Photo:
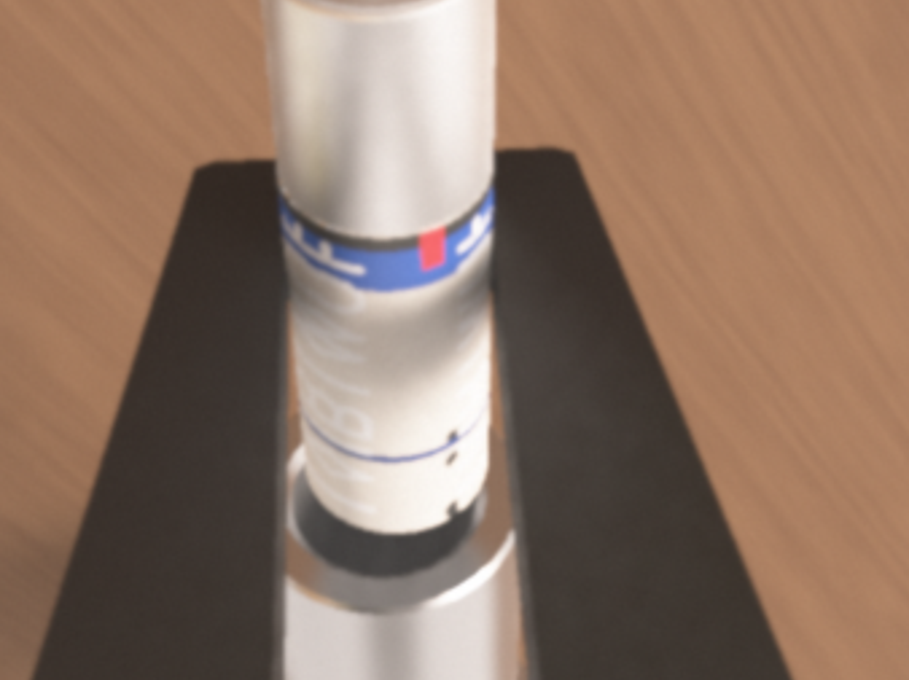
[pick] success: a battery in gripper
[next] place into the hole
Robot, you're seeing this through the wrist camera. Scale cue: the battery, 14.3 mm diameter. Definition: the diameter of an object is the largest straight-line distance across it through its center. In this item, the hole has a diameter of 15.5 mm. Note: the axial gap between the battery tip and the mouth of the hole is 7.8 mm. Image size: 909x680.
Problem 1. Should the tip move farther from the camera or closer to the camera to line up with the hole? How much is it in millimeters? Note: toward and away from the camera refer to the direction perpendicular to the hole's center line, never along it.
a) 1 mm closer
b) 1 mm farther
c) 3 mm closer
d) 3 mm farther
d
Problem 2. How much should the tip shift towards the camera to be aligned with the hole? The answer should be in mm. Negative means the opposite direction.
-3
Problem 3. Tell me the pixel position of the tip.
[395, 459]
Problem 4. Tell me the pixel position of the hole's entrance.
[383, 491]
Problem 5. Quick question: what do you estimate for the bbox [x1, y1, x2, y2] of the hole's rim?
[291, 418, 476, 570]
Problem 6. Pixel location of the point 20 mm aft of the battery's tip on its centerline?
[389, 285]
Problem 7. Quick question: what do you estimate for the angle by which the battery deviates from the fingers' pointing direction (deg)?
90
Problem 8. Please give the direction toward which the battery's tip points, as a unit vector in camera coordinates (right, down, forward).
[0.04, 0.73, 0.68]
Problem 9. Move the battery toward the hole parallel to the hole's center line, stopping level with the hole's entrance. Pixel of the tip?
[398, 518]
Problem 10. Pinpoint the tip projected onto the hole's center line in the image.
[380, 432]
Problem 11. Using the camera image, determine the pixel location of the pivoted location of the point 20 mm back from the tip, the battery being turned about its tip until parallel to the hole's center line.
[388, 285]
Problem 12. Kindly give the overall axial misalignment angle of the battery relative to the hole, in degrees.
0
